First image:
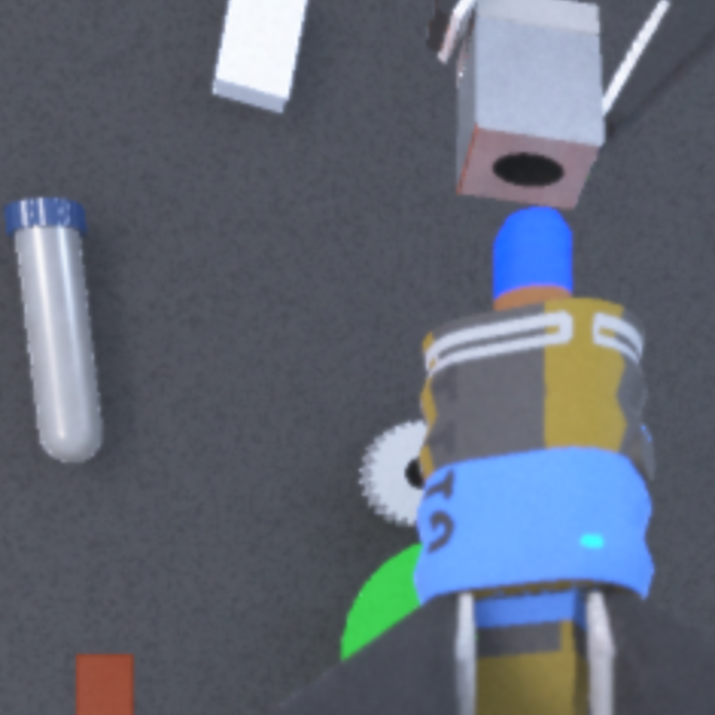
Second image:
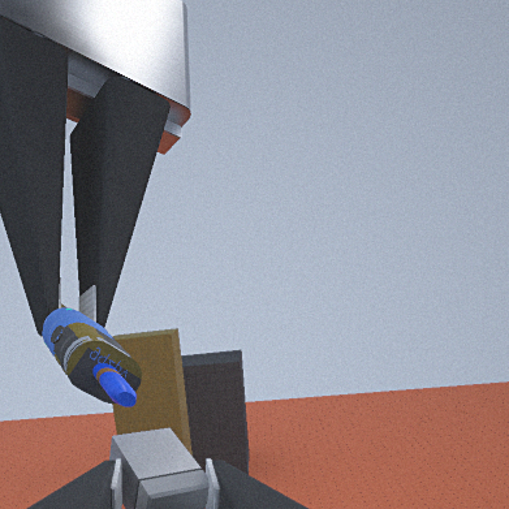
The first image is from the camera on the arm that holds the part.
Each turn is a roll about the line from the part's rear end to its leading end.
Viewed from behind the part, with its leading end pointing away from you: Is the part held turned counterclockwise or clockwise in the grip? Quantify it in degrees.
counterclockwise, 19.6 degrees

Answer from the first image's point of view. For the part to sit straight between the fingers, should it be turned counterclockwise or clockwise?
clockwise
